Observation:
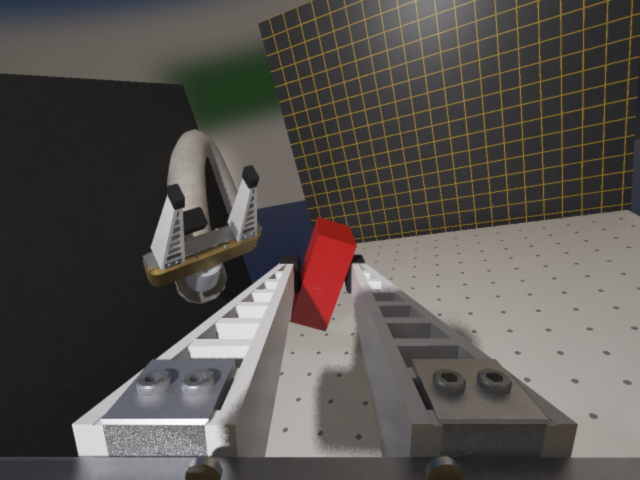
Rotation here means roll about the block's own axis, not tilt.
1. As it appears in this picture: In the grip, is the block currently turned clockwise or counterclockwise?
Clockwise

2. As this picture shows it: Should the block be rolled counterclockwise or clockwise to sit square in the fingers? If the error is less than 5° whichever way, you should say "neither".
Counterclockwise

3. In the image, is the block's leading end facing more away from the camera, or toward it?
Away
